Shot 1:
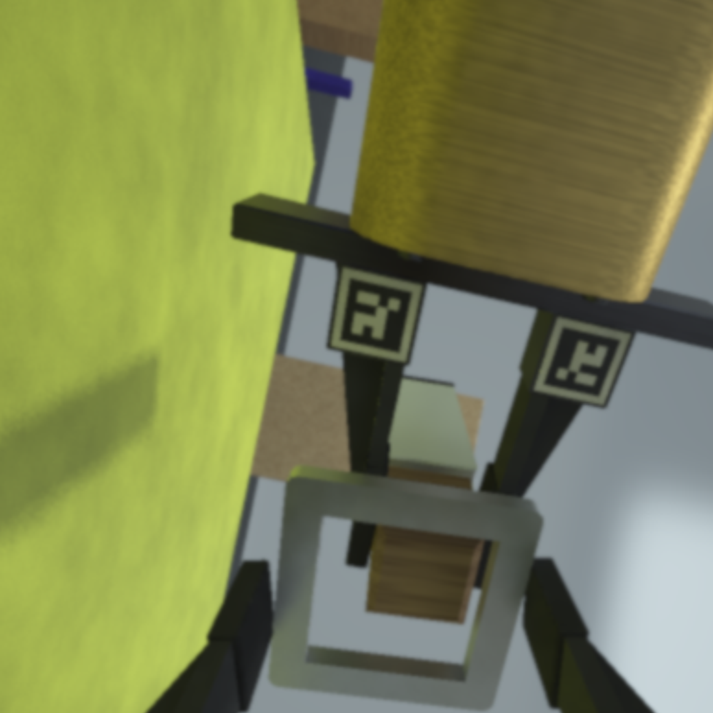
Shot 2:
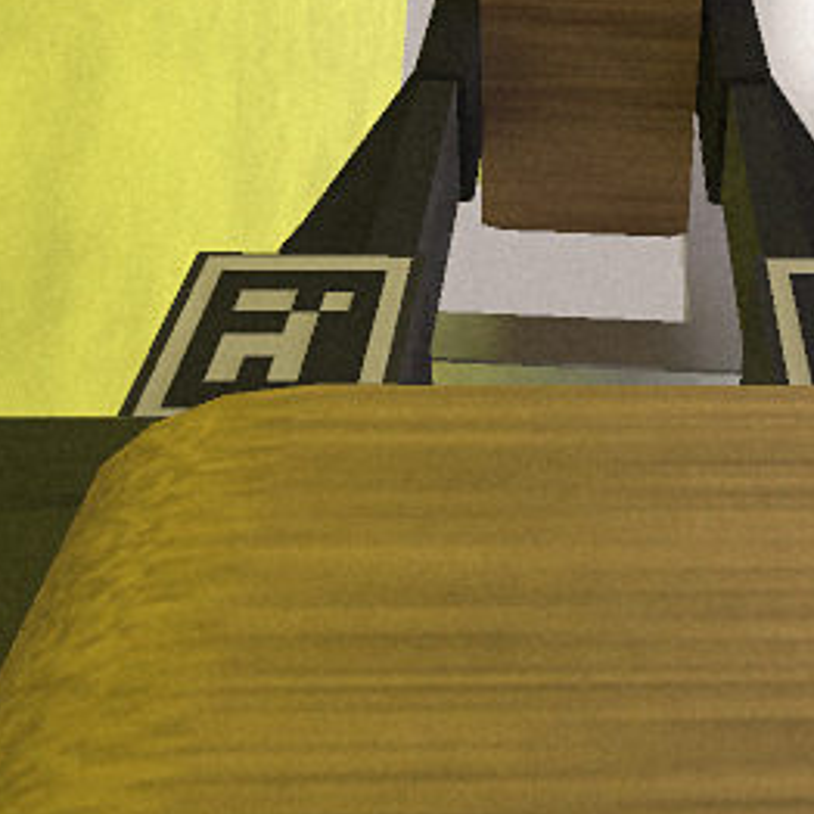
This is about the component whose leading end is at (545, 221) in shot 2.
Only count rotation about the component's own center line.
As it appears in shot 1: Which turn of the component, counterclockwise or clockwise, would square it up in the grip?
counterclockwise

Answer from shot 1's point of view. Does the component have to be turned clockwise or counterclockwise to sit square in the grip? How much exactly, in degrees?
counterclockwise, 9°

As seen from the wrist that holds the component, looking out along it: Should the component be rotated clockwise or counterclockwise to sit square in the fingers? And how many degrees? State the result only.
counterclockwise, 9°
